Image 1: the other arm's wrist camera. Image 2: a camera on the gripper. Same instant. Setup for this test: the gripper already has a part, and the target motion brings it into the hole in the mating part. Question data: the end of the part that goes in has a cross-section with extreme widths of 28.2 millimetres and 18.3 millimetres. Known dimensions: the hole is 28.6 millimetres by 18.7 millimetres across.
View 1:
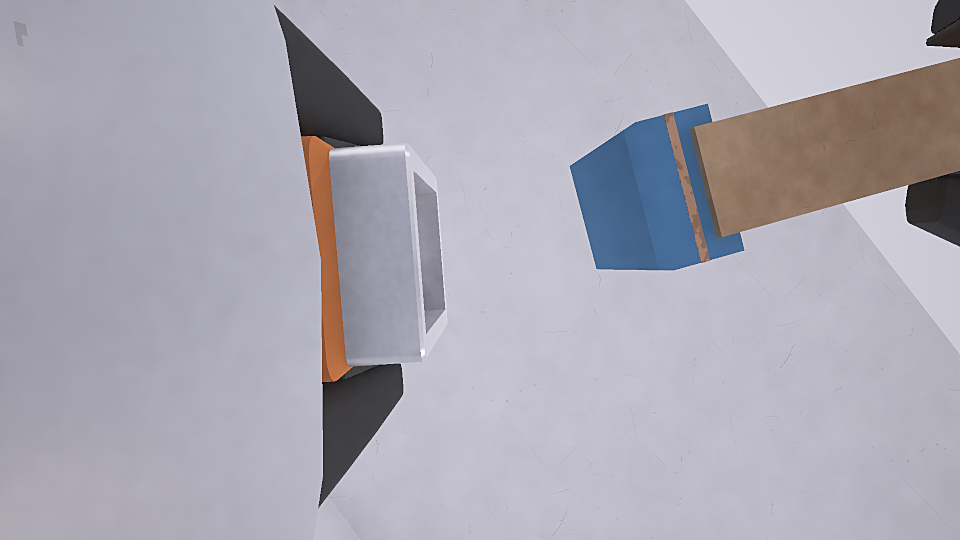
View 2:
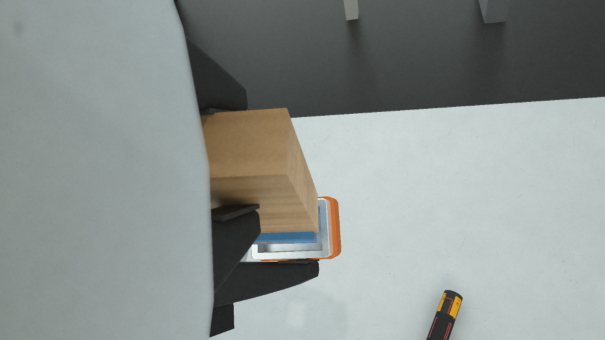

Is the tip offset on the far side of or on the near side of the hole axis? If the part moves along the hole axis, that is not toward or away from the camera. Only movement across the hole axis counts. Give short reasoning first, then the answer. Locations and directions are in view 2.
View 2: tip at x=278, y=219, hole at x=288, y=229
View 1: tip at x=607, y=210, hole at x=432, y=251
Let g be the gap along the axis, d the offset away from view 2's camera, and s the offset downward in view 2
s ≈ -4.1 mm
In view 2 it looks 3.5 mm out along the axis: 0.28 g + 0.96 d + 0.04 s = 3.5
In view 1 it looks 25.2 mm out along the axis: 1.0 g - 0.1 d = 25.2
Solving: g = 24.9 mm, d = -3.4 mm
=> Near side
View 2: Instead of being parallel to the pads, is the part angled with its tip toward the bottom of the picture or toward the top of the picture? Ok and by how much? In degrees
Down, 21°
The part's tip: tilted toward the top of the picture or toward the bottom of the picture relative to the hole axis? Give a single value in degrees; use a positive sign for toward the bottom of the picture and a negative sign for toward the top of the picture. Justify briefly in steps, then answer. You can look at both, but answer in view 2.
Tip at x=278, y=219
50 mm back along its center line: x=239, y=177
If it were straight, that would be at x=214, y=218
The difference has a component of 39.7 px toward the top of the picture
At about 4.13 px/mm, that's 39.7 / 4.13 = 9.6 mm
Its tail end leans asin(9.6 / 50) = 11° that way, so its tip points toward the bottom of the picture
=> 11
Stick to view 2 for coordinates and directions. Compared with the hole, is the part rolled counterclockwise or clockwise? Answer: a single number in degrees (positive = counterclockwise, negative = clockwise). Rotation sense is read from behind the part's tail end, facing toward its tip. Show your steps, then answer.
Across its tip, its midline runs from x=242, y=220 to x=314, y=218
Matched to the hole, that would run from x=242, y=221 to x=314, y=217
So it's rolled about 1° clockwise
=> -1
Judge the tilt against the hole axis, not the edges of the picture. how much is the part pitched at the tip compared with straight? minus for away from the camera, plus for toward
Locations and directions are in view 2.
-7°
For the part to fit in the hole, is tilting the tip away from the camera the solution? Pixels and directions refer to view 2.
No
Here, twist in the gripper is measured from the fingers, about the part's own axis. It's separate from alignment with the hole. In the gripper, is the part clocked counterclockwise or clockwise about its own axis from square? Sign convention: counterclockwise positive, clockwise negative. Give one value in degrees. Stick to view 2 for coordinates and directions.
-3
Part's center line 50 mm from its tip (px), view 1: x=922, y=125
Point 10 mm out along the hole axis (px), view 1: x=505, y=246
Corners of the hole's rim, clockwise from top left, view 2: x=255, y=209, x=319, y=205, x=322, y=250, x=257, y=253
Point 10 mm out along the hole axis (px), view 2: x=281, y=230
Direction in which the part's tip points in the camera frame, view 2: [0.12, 0.31, 0.94]
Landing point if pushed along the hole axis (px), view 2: x=296, y=219
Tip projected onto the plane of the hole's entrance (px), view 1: x=432, y=223
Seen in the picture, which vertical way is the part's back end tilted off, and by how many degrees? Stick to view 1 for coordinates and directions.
Up, 11°
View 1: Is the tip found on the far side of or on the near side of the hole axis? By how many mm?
Far side, 3.7 mm
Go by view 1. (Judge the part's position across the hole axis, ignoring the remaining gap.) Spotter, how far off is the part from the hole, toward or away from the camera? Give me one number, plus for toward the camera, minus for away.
-3.7 mm
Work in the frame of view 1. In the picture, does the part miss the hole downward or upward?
It misses upward in the picture.
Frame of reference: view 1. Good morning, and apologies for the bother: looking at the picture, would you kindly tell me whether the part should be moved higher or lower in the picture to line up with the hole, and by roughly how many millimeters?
Lower, by 4.0 mm
